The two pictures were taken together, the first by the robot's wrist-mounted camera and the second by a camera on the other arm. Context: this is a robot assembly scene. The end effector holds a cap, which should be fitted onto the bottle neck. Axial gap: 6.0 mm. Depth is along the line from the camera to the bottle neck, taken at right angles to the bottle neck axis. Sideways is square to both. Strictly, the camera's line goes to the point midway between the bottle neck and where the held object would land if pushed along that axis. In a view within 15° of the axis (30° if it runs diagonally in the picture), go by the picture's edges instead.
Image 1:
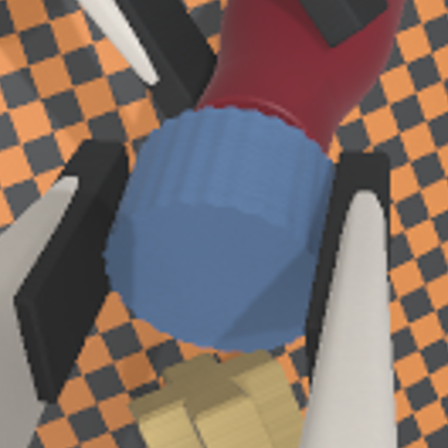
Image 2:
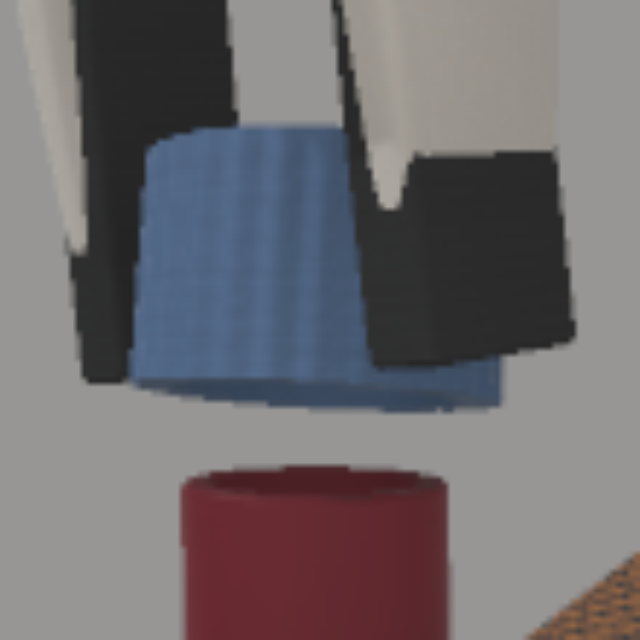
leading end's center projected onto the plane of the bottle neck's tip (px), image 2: (316, 480)
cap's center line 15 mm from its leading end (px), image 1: (217, 274)
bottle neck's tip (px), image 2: (314, 480)
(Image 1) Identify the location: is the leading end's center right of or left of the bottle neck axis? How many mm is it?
right, 0.1 mm
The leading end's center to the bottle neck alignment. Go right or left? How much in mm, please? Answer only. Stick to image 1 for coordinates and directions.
left, 0.1 mm
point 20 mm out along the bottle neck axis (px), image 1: (207, 254)
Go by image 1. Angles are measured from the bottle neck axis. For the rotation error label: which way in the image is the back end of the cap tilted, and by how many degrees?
Right, 7°
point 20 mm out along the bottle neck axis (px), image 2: (314, 197)
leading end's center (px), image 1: (238, 186)
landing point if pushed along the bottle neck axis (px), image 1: (249, 160)
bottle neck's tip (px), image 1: (249, 159)
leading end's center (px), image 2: (315, 396)
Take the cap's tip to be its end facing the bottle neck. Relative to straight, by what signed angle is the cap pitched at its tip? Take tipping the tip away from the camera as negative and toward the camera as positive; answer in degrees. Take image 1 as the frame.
+5°
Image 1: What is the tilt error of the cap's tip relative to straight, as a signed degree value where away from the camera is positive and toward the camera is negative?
-5°
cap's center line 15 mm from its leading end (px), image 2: (327, 187)
